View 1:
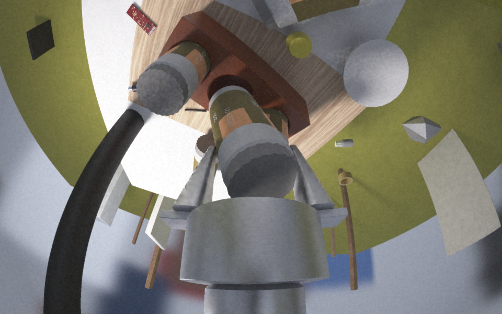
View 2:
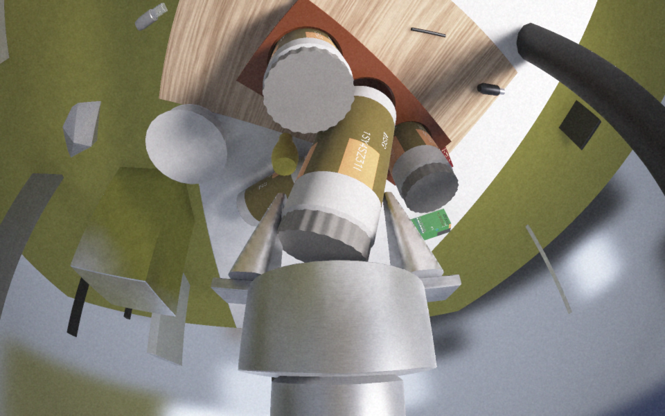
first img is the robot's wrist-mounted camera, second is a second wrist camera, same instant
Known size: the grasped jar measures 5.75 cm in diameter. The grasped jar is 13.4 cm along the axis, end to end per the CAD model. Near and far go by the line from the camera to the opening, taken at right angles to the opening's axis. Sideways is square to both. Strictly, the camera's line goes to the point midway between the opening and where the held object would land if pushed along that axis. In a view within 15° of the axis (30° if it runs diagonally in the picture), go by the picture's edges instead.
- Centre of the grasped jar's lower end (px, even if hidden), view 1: (231, 106)
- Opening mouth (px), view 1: (230, 95)
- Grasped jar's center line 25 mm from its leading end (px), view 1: (234, 115)
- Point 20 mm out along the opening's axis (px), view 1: (227, 103)
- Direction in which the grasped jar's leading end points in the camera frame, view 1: [-0.27, -0.62, 0.74]
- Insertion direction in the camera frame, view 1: [0.11, -0.76, 0.65]
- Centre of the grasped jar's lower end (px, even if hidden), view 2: (363, 112)
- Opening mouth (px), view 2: (363, 107)
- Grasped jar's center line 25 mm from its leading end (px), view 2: (358, 130)
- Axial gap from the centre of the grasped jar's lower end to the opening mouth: 19.5 mm
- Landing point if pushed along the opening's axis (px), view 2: (359, 103)
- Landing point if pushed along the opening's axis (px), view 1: (234, 98)

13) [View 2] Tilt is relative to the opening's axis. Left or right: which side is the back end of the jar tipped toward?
Left

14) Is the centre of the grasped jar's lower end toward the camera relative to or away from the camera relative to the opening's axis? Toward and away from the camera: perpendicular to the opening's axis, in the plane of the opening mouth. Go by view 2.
Toward

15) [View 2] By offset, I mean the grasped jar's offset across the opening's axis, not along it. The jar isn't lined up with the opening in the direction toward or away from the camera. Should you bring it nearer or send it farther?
Farther

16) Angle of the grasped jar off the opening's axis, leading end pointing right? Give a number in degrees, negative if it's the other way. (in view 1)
-17

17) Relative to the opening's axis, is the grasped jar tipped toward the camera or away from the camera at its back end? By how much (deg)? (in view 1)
17° toward

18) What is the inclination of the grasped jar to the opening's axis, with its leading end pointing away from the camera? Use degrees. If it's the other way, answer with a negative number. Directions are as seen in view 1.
+17
